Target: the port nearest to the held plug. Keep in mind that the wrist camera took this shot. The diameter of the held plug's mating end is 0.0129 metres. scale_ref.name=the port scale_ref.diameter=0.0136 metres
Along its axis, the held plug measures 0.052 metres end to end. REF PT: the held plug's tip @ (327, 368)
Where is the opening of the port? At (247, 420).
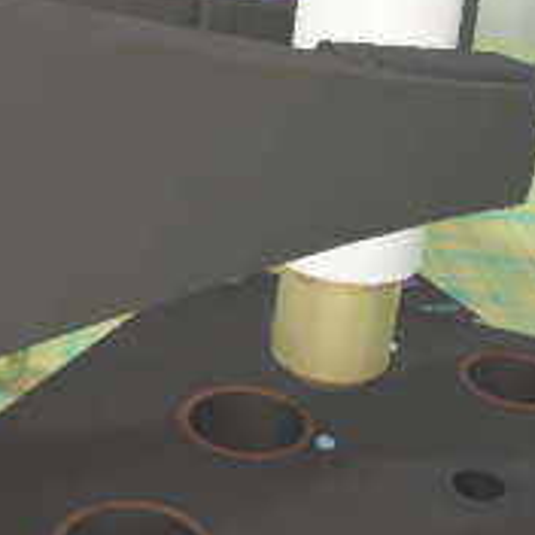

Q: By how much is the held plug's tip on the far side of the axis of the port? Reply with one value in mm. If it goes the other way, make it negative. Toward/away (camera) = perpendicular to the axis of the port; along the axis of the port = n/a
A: -2.1
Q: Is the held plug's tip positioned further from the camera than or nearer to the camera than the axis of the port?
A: Nearer
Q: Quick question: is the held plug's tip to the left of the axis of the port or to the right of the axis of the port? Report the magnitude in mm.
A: 8.2 mm right
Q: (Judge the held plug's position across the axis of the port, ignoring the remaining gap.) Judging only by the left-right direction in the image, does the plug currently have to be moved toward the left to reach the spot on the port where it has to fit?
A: Yes
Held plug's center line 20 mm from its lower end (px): (352, 198)
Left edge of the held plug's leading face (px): (287, 363)
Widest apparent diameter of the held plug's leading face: 81 px
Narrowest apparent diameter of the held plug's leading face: 38 px
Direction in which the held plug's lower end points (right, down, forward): [-0.14, 0.96, 0.23]
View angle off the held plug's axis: 62 deg
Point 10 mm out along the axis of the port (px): (255, 345)
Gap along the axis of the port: 9.5 mm
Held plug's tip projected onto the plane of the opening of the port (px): (317, 439)
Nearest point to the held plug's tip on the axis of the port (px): (254, 350)
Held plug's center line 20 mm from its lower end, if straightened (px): (352, 198)
